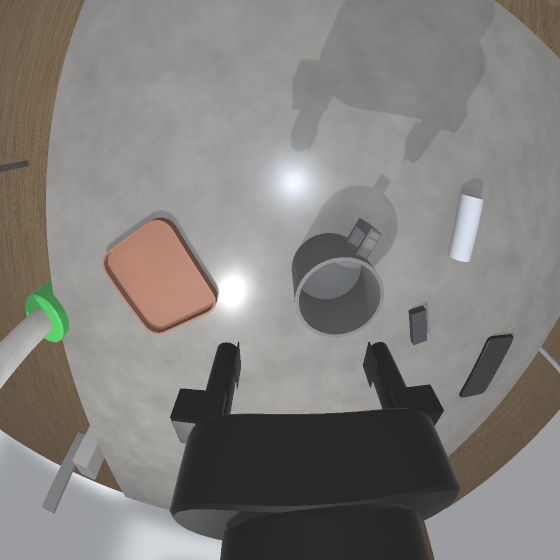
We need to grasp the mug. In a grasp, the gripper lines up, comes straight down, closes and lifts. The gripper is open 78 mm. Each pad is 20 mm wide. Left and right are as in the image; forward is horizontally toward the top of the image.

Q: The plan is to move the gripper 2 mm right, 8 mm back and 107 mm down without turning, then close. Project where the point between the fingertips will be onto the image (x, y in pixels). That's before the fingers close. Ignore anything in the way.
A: [297, 287]

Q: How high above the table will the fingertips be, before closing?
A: 56 mm

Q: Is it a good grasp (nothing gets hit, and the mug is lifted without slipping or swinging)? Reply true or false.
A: true
